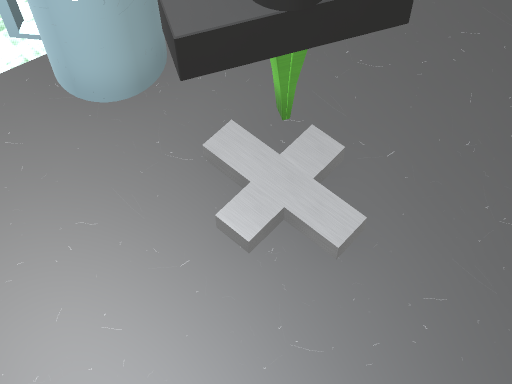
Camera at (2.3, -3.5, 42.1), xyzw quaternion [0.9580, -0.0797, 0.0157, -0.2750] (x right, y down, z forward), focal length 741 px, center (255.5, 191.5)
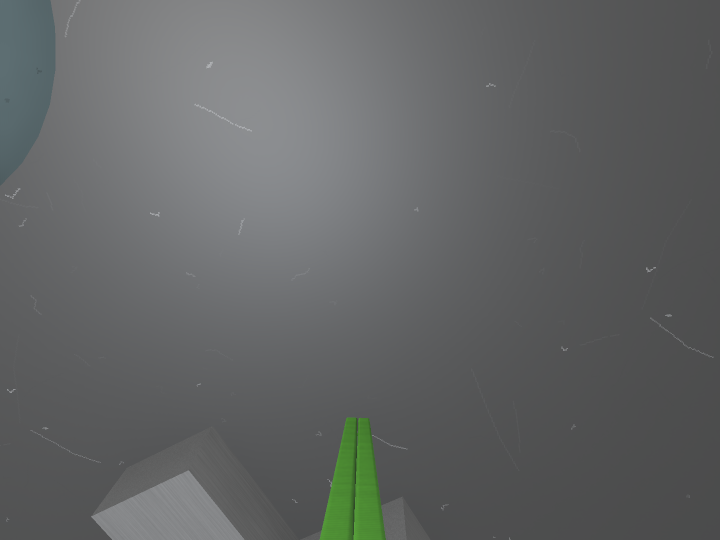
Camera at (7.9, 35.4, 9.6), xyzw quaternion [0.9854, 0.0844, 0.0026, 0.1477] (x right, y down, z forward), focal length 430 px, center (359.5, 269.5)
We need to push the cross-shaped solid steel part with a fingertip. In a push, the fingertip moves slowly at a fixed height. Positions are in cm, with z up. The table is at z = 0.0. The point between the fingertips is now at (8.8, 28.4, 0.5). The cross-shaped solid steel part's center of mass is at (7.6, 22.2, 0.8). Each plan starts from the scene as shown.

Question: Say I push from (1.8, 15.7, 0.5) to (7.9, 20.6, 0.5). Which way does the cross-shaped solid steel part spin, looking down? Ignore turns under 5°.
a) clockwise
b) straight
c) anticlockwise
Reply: c

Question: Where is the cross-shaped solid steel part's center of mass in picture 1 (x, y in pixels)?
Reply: (281, 186)

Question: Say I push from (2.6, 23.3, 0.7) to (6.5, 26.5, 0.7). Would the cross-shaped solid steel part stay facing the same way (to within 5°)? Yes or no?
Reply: No

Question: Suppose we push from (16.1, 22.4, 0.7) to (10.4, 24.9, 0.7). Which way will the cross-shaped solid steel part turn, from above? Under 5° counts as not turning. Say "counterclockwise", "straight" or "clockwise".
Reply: counterclockwise

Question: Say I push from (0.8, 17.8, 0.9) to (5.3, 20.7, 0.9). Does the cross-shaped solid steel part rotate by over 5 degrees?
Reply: No

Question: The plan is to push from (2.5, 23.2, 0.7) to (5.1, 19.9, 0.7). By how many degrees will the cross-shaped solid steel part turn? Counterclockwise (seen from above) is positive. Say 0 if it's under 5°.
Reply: 21

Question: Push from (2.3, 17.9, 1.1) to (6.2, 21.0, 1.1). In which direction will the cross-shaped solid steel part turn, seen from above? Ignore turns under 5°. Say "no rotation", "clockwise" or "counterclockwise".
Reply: no rotation

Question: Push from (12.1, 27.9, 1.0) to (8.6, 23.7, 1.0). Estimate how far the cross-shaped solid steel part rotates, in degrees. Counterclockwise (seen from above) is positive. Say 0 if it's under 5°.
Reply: 0

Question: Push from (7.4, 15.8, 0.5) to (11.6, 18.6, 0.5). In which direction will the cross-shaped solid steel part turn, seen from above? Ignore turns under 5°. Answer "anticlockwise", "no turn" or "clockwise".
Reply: anticlockwise

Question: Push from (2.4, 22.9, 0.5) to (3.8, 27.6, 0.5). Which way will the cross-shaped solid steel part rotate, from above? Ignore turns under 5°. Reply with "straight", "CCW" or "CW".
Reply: CW

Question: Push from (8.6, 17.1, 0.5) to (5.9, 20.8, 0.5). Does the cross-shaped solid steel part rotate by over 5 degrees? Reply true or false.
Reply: true

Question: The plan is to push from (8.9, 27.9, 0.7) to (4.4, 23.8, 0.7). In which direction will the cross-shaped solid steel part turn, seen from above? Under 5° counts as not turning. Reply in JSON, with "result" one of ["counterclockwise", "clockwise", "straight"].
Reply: {"result": "counterclockwise"}

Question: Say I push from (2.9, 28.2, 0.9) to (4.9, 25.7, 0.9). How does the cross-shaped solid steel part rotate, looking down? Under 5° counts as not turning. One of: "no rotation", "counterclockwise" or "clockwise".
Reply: no rotation

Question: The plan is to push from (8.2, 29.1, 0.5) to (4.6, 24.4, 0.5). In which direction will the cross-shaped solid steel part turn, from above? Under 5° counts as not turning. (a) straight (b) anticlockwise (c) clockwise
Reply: b
